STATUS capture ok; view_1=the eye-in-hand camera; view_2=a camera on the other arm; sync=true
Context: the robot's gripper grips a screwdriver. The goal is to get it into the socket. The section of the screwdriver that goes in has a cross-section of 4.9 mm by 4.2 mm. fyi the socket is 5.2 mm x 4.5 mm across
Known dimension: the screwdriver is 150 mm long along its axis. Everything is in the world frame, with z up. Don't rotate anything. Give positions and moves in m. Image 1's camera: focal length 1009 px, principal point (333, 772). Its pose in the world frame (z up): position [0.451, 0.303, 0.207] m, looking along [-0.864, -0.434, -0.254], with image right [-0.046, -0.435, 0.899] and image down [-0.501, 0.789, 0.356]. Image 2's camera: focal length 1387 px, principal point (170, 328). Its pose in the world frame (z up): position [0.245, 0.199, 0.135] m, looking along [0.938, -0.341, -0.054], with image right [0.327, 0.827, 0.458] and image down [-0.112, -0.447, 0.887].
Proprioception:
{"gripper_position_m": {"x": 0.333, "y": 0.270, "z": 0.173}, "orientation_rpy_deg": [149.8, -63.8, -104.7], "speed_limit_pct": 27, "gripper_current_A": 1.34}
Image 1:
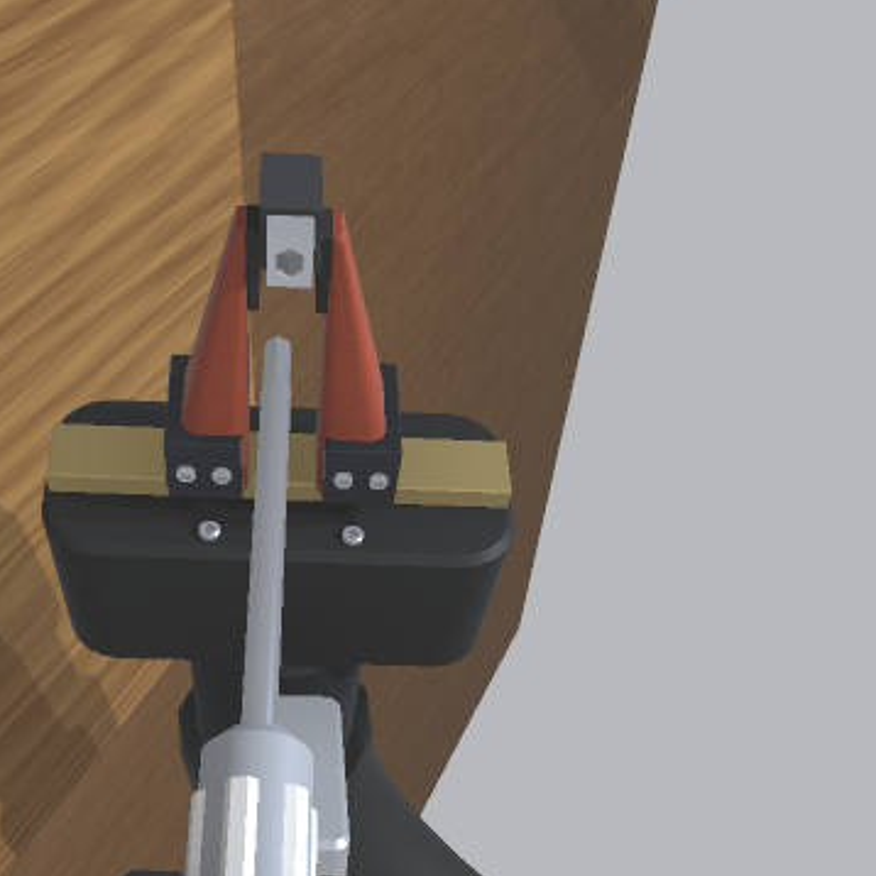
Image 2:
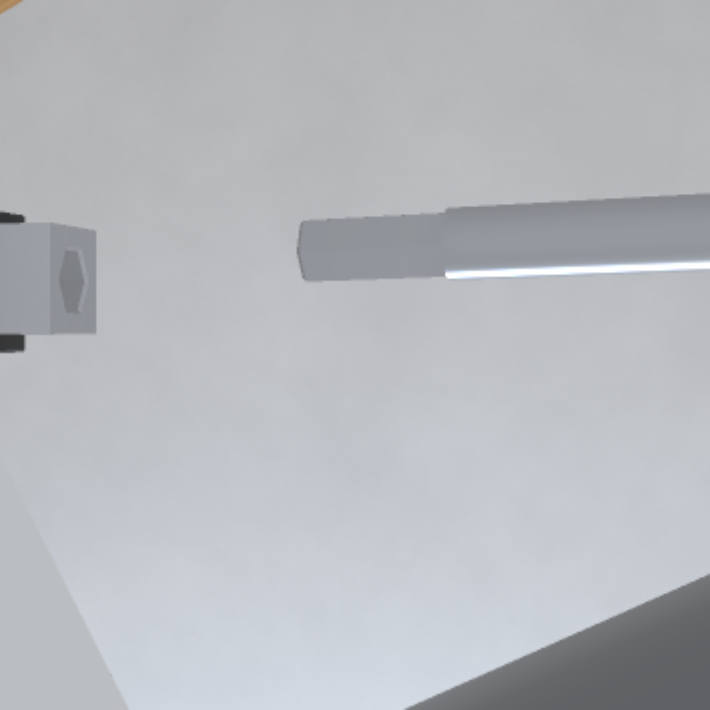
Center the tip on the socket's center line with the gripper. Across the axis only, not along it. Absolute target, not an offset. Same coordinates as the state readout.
{"x": 0.336, "y": 0.269, "z": 0.175}
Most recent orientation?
[149.8, -63.8, -104.7]
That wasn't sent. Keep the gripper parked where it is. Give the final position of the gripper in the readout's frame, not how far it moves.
{"x": 0.333, "y": 0.270, "z": 0.173}
